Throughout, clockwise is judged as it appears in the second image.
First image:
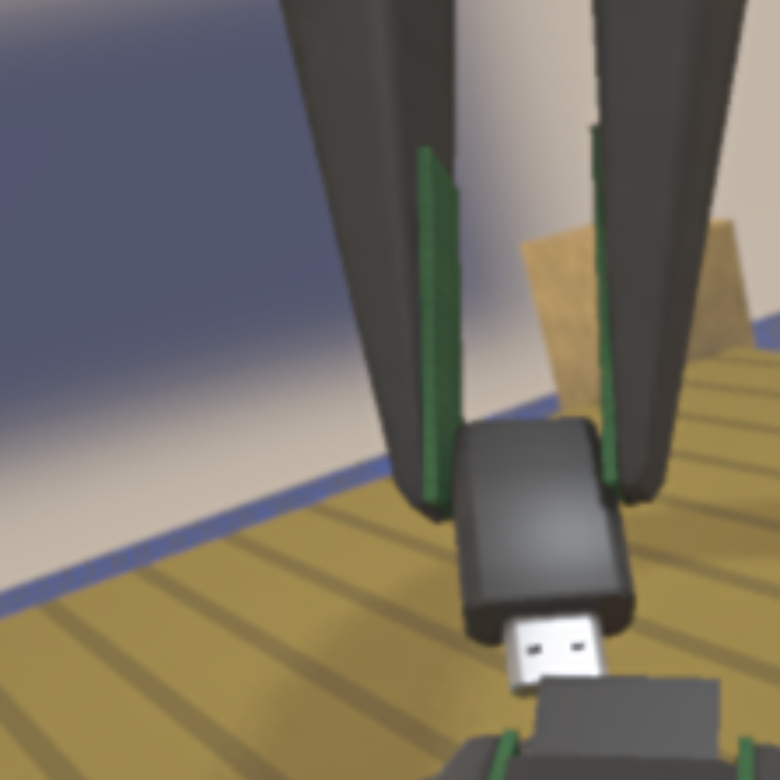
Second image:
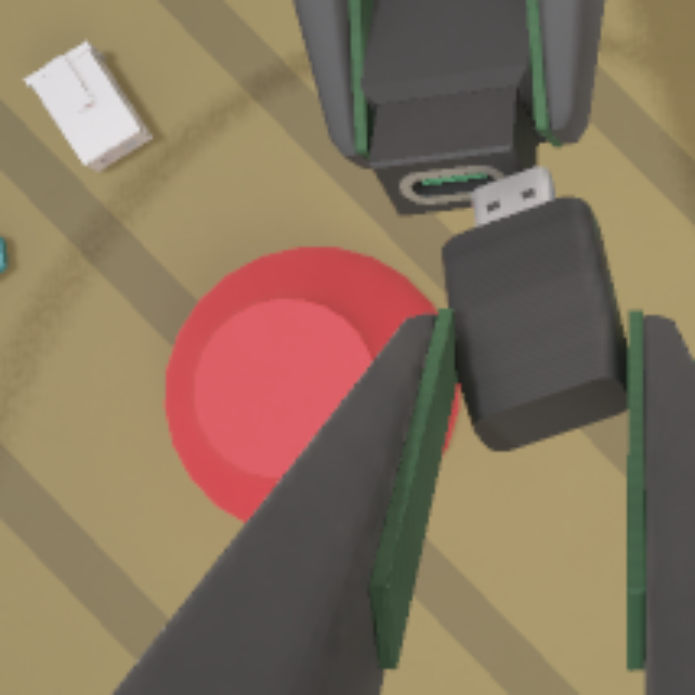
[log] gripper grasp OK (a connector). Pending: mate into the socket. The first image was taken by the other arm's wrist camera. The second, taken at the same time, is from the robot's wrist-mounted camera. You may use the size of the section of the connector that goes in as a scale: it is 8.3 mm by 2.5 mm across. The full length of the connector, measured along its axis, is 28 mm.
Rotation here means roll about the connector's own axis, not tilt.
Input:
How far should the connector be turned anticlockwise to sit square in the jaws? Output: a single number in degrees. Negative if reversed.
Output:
-17.4
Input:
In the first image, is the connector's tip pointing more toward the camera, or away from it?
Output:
toward
